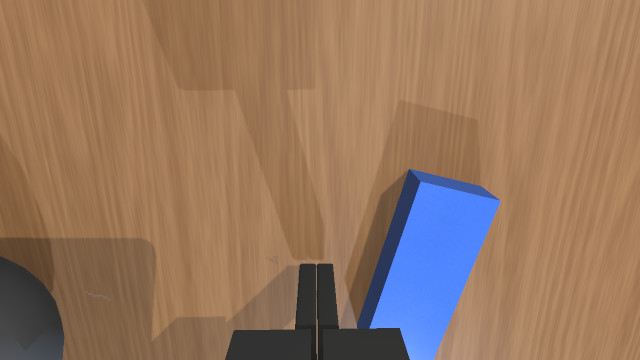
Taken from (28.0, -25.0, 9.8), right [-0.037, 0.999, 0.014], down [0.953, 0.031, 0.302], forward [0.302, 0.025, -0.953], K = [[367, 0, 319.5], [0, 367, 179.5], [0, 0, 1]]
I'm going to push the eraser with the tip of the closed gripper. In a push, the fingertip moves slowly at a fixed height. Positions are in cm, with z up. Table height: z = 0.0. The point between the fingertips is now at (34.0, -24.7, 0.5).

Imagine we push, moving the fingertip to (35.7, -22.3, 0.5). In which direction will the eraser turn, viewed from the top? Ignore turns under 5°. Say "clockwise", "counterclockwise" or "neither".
counterclockwise
